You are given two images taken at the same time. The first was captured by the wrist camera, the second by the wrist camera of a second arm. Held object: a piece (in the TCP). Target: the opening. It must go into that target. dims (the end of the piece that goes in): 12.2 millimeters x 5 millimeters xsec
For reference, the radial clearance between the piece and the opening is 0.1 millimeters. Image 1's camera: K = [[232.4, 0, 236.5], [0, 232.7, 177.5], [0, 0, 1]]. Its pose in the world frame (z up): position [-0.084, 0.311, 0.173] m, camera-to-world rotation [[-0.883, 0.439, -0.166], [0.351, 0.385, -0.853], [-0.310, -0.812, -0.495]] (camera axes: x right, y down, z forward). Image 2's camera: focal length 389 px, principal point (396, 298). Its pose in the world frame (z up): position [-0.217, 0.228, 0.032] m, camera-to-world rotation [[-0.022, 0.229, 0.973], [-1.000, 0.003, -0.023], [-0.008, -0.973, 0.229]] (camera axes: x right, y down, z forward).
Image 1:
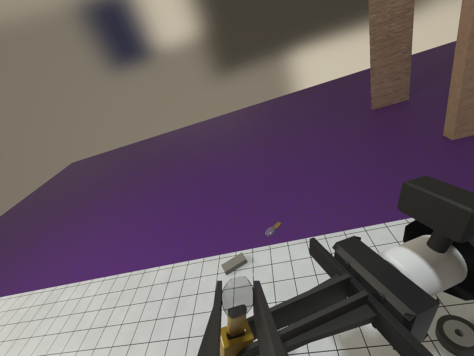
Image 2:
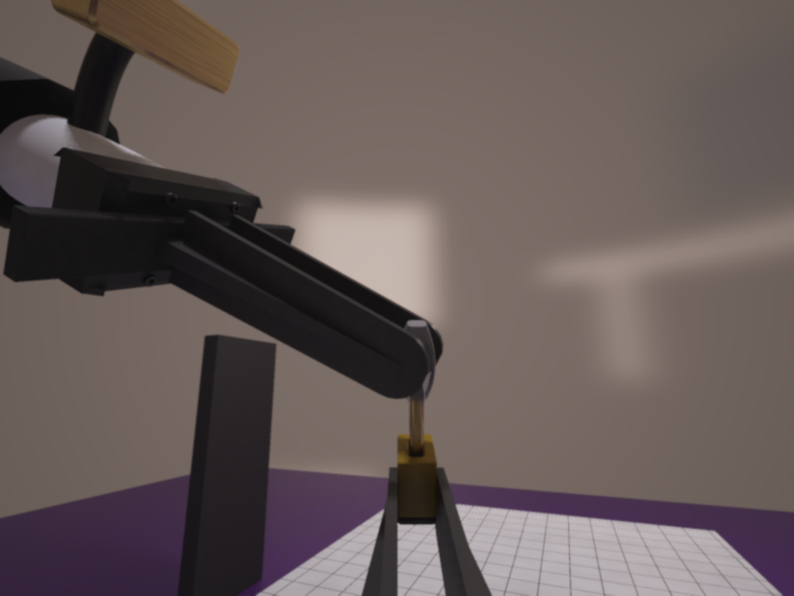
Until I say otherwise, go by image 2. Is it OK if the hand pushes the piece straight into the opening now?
Yes. It's lined up and straight, so guide it straight in.
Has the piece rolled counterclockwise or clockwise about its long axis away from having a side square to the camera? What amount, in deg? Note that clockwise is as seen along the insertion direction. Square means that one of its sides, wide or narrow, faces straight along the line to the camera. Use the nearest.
counterclockwise, 3°
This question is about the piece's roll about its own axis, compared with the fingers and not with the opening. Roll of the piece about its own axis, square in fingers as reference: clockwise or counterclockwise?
counterclockwise
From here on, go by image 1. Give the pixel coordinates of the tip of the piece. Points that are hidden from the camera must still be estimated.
(236, 332)
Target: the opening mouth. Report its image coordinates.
(236, 333)
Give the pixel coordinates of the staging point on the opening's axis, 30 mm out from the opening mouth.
(237, 301)
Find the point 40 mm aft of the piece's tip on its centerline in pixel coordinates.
(238, 289)
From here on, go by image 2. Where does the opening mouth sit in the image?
(415, 447)
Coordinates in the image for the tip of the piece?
(416, 446)
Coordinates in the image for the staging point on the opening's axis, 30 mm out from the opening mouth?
(416, 369)
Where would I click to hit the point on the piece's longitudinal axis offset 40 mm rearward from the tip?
(416, 342)
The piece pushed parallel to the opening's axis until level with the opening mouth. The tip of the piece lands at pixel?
(416, 447)
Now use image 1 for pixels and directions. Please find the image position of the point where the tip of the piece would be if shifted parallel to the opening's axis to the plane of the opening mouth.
(236, 332)
